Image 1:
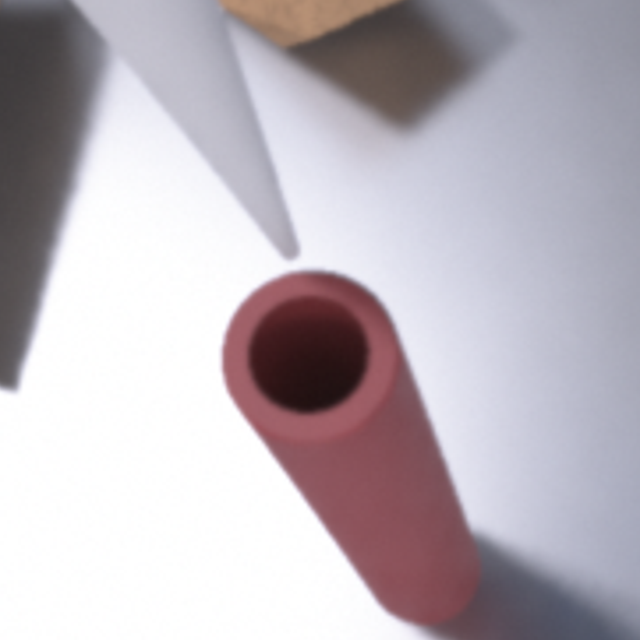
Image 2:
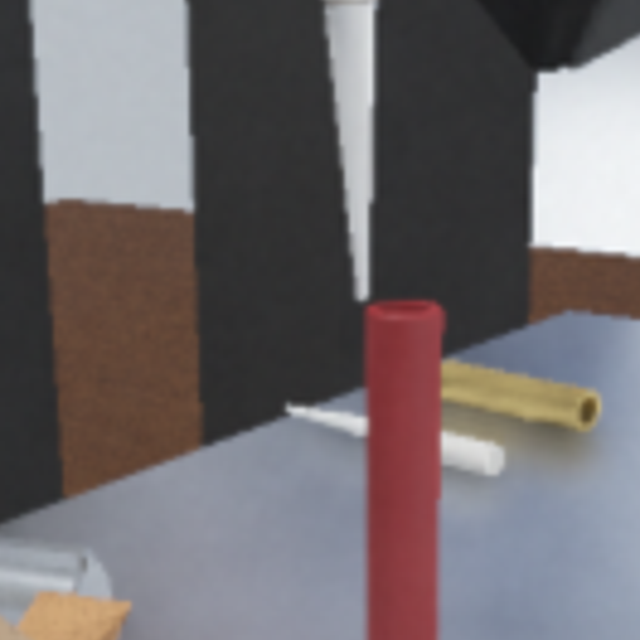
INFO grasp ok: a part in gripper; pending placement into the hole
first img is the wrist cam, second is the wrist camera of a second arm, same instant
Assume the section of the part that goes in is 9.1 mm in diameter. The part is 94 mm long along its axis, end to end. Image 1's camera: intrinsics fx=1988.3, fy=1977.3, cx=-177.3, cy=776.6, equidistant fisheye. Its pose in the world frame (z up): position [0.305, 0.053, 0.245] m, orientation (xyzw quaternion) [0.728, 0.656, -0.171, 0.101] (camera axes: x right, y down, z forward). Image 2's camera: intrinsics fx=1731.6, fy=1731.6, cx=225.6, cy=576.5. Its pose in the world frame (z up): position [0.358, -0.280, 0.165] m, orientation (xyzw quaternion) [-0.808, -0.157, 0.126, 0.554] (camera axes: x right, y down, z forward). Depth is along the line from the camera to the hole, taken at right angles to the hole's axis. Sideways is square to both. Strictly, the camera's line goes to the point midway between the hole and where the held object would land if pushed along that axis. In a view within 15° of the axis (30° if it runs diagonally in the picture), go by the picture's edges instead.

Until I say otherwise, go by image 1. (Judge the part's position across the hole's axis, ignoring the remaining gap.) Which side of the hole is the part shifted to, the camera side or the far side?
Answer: The far side, 8 mm.

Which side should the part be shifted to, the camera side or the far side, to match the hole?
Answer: The camera side, 8 mm.

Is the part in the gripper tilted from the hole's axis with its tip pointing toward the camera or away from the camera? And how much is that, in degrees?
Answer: 2 deg toward

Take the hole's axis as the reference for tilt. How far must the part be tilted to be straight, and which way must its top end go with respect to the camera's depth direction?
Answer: 2 degrees, top end toward the camera

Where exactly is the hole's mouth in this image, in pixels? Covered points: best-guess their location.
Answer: (308, 354)

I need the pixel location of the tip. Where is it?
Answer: (290, 251)

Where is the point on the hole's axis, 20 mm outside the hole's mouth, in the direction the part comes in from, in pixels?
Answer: (264, 275)

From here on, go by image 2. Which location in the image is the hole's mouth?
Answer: (404, 308)

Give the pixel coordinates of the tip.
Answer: (362, 299)

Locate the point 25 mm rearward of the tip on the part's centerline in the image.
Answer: (356, 169)

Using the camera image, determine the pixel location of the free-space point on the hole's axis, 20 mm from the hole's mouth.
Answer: (404, 203)

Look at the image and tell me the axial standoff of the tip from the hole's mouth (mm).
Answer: 1

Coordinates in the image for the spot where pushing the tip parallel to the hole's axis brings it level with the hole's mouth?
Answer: (362, 305)

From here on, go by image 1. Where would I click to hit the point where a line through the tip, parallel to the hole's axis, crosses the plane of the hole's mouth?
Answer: (292, 256)

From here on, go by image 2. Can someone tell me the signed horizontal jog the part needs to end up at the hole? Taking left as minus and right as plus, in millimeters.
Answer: +8 mm

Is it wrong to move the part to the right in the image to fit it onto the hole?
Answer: No
